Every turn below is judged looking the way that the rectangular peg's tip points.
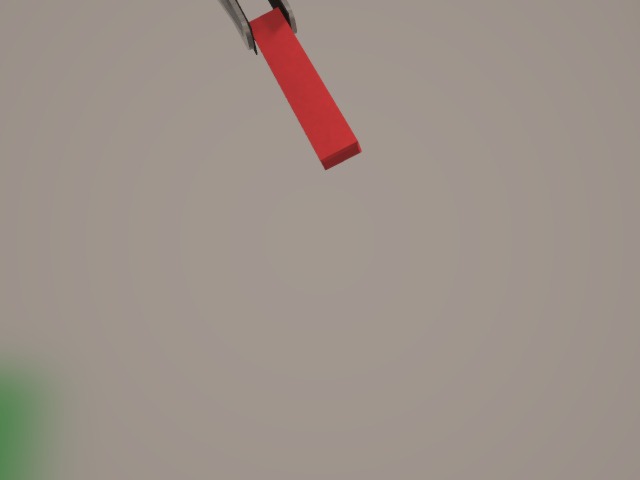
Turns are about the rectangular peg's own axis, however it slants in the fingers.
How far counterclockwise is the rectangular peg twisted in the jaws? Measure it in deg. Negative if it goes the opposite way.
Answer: -10

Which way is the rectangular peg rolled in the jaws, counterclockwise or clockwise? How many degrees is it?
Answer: 10° clockwise
